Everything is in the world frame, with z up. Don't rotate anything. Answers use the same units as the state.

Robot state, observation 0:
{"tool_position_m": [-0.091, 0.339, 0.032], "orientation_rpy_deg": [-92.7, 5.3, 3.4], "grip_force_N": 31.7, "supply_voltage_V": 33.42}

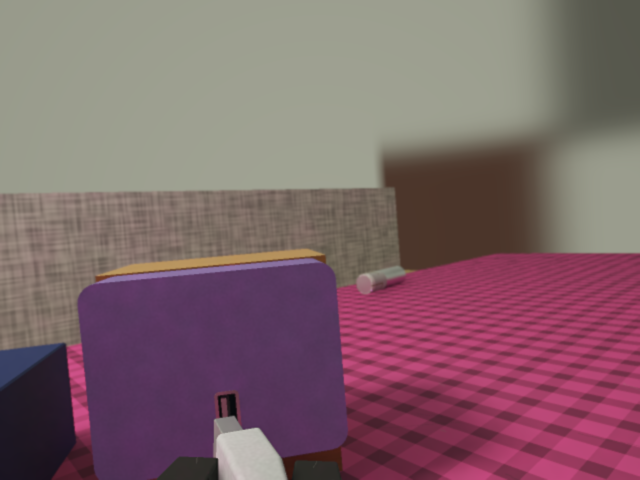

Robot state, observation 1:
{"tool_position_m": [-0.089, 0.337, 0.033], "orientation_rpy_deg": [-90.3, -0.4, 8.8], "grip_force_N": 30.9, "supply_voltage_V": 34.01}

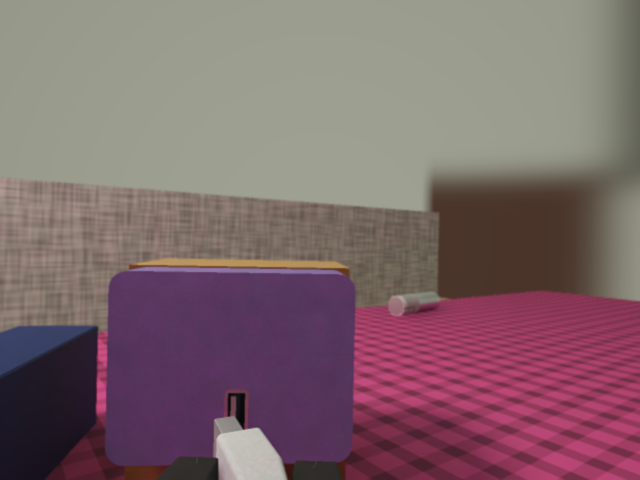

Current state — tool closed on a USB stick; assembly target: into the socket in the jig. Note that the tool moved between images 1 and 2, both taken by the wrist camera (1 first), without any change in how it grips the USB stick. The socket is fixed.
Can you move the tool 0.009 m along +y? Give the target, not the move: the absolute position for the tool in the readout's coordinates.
[-0.089, 0.346, 0.033]
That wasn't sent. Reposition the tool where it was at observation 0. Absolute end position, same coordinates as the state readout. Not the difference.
[-0.091, 0.339, 0.032]
